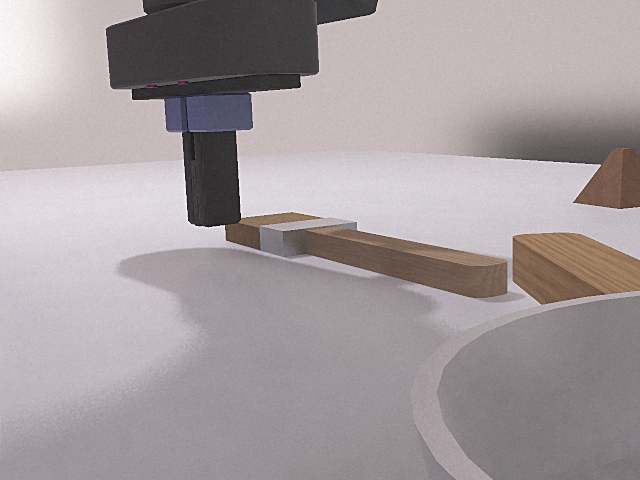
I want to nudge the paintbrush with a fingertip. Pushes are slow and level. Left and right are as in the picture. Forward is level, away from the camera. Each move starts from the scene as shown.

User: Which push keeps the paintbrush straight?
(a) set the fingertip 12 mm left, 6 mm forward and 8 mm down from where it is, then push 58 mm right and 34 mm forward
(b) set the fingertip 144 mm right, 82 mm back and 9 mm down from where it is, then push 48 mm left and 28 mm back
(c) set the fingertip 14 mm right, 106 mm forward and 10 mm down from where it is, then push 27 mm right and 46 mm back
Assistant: (c)

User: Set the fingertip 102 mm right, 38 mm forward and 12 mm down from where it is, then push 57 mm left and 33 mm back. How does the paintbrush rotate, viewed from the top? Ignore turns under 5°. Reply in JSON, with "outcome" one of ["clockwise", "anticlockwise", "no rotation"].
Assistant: {"outcome": "anticlockwise"}

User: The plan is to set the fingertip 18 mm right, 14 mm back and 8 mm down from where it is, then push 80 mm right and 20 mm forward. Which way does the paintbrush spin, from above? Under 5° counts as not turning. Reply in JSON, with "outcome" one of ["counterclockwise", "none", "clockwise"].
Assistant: {"outcome": "clockwise"}

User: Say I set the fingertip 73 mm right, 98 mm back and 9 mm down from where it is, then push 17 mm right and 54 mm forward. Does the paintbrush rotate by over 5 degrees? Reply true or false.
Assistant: true

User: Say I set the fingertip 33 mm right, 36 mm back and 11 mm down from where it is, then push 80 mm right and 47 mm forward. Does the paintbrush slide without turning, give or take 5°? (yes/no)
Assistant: no

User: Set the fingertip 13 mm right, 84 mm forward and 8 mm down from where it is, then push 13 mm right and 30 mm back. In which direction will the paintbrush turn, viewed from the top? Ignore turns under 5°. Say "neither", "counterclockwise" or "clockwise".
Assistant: neither

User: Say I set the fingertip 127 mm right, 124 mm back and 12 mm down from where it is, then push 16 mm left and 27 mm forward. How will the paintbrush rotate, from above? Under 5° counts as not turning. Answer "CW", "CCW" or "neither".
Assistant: neither

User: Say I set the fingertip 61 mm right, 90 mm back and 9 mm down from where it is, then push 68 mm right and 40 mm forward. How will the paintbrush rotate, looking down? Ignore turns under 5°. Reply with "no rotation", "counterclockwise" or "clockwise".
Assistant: counterclockwise
